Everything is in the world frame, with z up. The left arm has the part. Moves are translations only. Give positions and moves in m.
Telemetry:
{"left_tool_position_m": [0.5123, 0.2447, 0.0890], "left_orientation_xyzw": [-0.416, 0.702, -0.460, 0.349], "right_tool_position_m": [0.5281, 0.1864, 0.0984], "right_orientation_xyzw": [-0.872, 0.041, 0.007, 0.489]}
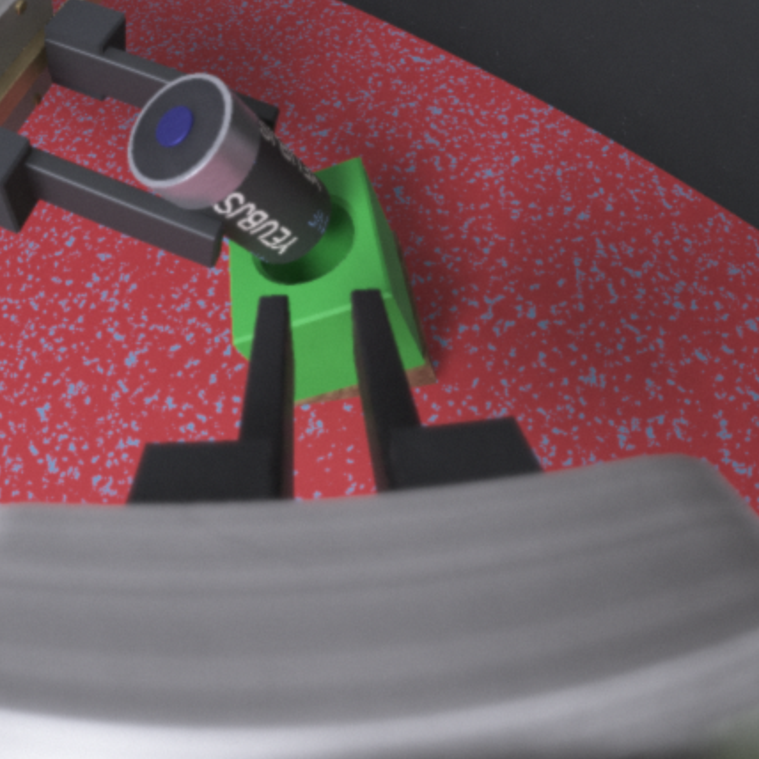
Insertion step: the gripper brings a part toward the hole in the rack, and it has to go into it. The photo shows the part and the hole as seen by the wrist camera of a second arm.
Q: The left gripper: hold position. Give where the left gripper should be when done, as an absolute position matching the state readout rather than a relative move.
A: [0.5123, 0.2447, 0.0890]
